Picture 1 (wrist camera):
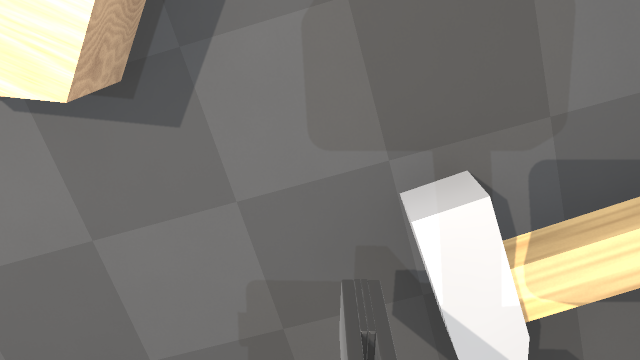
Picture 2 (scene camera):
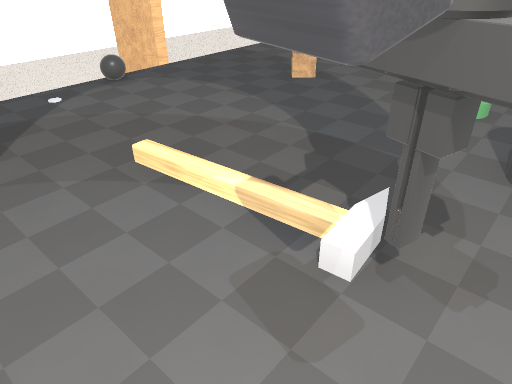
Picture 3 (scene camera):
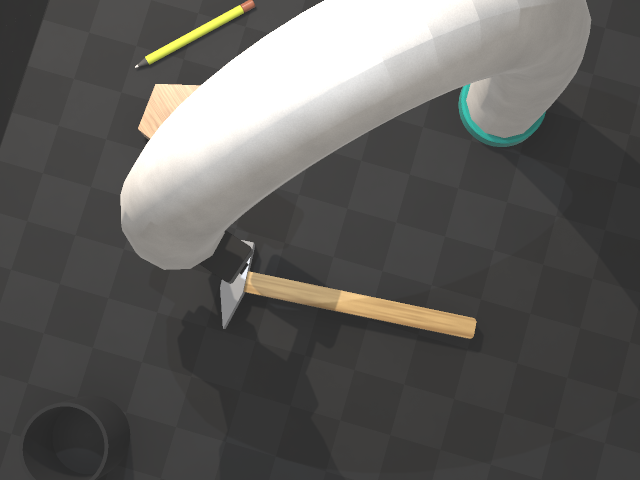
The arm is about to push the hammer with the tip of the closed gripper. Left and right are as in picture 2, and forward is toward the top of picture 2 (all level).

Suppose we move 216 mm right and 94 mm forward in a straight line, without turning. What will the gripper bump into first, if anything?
The mug
